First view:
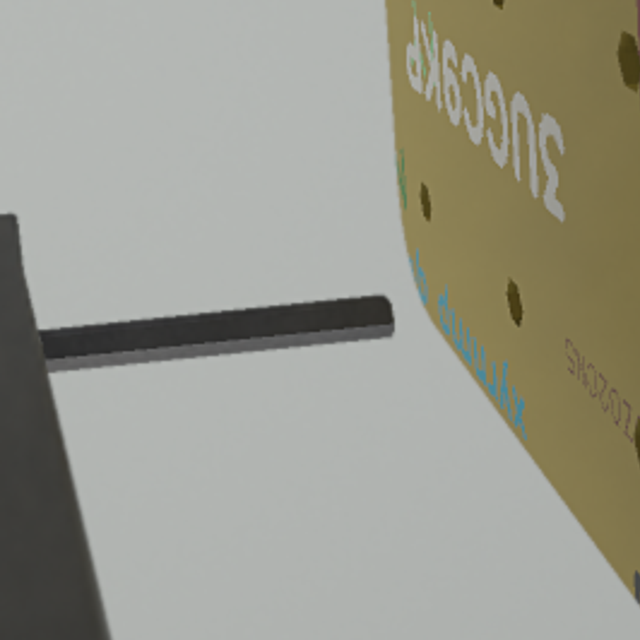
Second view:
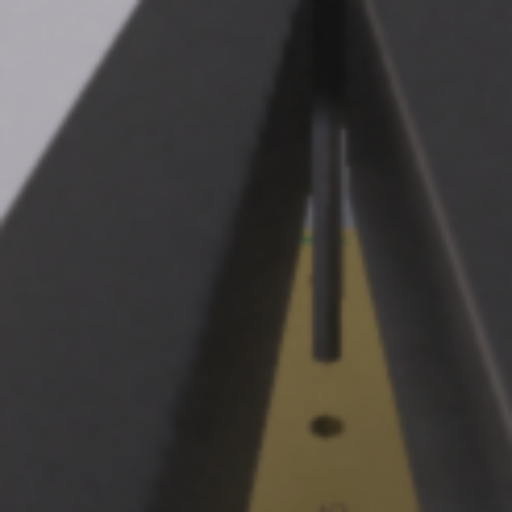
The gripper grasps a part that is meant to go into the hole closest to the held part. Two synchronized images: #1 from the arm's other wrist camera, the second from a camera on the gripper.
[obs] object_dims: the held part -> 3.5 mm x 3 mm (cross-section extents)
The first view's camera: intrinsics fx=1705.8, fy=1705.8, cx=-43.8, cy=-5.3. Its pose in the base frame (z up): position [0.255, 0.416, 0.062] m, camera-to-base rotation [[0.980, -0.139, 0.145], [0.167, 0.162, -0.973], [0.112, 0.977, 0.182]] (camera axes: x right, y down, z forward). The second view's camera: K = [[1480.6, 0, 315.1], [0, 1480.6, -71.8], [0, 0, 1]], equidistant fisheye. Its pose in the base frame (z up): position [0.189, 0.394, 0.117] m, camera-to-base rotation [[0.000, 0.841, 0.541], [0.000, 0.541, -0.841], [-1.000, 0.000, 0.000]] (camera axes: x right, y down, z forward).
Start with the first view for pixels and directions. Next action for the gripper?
It's lined up and straight, so guide it straight in.
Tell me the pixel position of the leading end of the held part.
(390, 315)
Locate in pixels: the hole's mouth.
(514, 302)
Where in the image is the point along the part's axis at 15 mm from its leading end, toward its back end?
(202, 334)
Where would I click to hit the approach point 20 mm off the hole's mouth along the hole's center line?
(263, 329)
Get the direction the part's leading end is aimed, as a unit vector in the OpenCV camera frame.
[0.99, -0.11, -0.03]
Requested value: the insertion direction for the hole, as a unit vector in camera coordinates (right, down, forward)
[0.99, -0.11, -0.02]
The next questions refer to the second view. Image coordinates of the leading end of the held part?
(326, 355)
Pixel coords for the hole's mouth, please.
(326, 426)
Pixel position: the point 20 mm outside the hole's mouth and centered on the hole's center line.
(327, 277)
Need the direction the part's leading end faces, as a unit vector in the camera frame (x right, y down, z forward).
[0.00, 0.92, 0.39]
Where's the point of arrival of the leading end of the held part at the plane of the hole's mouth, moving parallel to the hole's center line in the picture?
(326, 426)
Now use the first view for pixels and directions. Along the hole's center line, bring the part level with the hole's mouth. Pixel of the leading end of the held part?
(514, 302)
